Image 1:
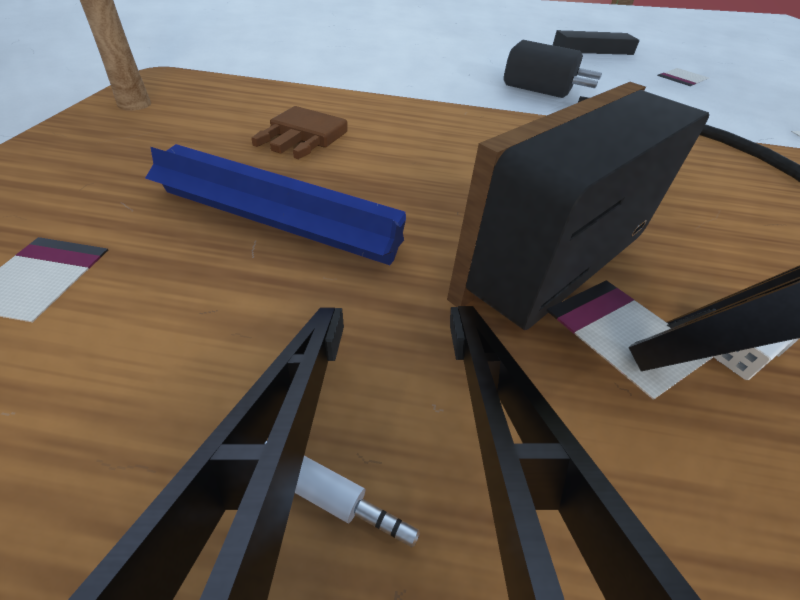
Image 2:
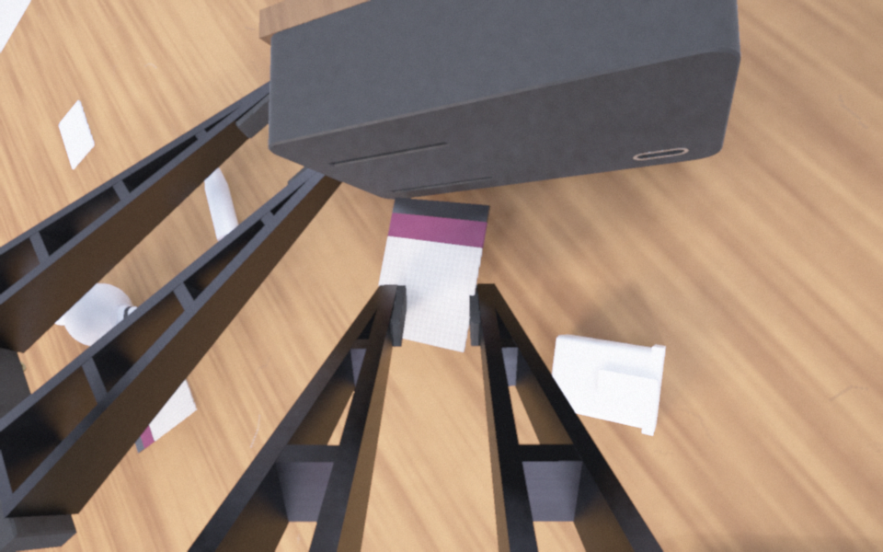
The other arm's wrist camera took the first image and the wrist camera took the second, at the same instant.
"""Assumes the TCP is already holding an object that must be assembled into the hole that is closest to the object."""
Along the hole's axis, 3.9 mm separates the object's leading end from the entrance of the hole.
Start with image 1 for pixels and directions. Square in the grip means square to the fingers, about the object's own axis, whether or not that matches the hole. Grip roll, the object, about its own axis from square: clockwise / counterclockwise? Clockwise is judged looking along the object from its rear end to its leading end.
Counterclockwise
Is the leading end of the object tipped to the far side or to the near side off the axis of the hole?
Far side
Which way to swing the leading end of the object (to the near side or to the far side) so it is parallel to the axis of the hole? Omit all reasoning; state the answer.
Near side
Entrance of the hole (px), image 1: [566, 287]
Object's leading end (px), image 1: [577, 294]
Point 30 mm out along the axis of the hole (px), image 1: [665, 349]
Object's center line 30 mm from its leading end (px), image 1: [671, 366]
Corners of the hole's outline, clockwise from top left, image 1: [541, 305], [589, 267], [587, 271], [539, 309]
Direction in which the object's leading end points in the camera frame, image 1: [-0.53, -0.60, 0.60]
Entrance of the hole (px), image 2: [440, 185]
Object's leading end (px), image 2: [440, 201]
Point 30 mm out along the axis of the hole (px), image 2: [441, 310]
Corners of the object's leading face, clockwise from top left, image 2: [395, 197], [488, 205], [489, 205], [397, 198]
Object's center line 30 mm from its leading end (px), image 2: [417, 325]
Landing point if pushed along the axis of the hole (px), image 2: [440, 185]
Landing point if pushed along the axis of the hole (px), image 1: [565, 287]
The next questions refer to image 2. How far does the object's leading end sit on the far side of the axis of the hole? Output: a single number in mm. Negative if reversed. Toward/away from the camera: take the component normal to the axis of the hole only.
0.1
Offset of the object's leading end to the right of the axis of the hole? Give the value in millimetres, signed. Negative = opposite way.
0.0
